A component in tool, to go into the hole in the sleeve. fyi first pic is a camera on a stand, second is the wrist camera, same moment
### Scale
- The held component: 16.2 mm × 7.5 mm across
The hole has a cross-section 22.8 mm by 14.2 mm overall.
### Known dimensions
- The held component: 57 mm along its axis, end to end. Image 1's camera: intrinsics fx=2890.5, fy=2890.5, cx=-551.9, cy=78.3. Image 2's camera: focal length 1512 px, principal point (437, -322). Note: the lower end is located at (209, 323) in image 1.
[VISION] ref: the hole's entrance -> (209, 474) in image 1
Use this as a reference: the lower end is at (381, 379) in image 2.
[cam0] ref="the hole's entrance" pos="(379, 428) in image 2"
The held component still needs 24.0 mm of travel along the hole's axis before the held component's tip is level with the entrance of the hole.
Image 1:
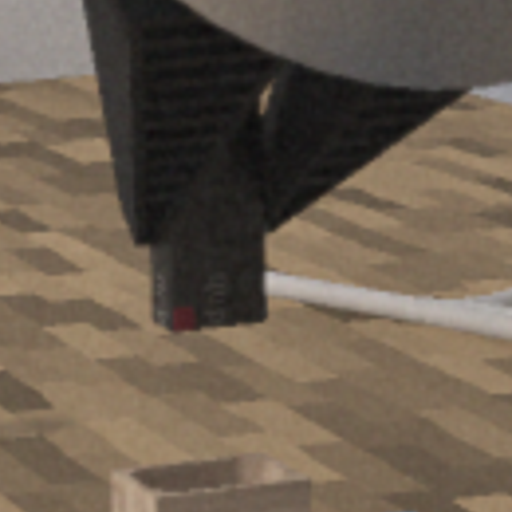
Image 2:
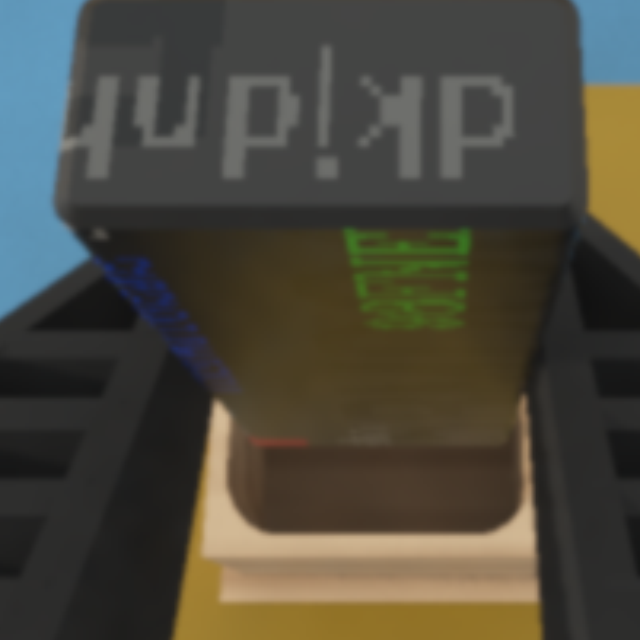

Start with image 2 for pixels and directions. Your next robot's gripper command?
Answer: It's lined up and straight, so push it straight in.

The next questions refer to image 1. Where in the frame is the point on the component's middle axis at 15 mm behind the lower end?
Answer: (207, 228)

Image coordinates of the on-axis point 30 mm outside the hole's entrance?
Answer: (203, 286)

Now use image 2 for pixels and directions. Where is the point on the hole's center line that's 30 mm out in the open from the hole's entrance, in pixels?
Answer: (363, 364)

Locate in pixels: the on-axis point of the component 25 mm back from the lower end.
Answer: (365, 300)

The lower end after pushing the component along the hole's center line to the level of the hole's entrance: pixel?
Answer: (390, 427)

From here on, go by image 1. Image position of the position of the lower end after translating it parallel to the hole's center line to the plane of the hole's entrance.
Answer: (214, 473)

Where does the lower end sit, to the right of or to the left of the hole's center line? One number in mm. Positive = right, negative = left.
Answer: +1

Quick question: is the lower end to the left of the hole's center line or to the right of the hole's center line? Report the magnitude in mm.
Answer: right, 1 mm
